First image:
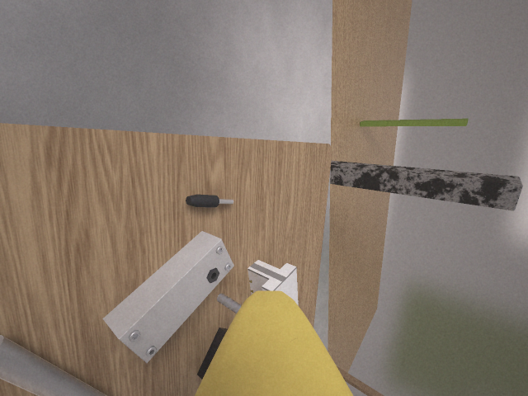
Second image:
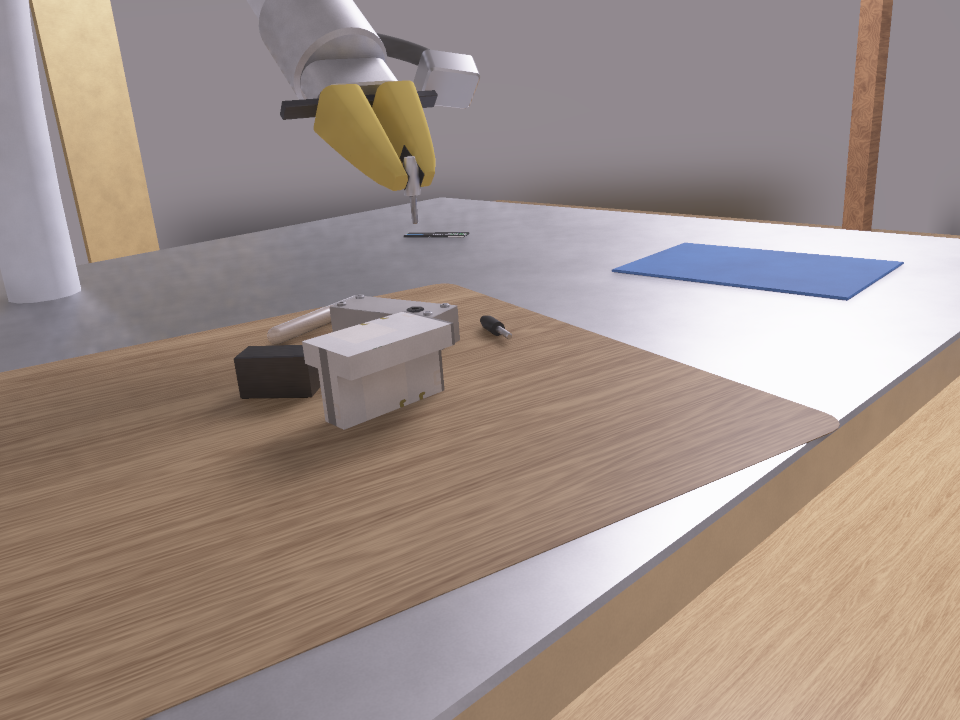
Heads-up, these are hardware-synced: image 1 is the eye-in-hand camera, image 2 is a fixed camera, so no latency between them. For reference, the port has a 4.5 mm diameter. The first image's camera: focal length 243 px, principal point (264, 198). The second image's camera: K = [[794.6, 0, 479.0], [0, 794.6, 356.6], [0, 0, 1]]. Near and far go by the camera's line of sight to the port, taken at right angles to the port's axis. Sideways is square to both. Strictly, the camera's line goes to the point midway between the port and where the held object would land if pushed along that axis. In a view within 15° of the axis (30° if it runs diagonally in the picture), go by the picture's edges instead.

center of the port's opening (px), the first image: (213, 275)
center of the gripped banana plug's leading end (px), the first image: (219, 296)
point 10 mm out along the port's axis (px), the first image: (223, 281)
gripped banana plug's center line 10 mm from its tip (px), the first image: (234, 306)
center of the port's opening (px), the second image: (415, 308)
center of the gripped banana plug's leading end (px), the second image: (415, 223)
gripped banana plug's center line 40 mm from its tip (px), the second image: (409, 158)
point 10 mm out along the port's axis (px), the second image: (413, 292)
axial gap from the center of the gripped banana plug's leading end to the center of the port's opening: 44.4 mm
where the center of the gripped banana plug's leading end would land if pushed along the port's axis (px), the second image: (421, 292)
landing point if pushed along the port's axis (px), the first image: (167, 264)

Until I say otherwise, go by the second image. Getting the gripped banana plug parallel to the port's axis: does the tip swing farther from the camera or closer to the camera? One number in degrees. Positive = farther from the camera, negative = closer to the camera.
0

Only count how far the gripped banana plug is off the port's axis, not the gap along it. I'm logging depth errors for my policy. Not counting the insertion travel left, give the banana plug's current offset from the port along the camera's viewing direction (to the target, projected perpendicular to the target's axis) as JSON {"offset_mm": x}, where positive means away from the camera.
{"offset_mm": 39.3}

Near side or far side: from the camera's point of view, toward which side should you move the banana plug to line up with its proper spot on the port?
Near side

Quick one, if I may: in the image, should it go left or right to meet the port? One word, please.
left

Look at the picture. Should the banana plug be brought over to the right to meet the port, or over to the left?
left
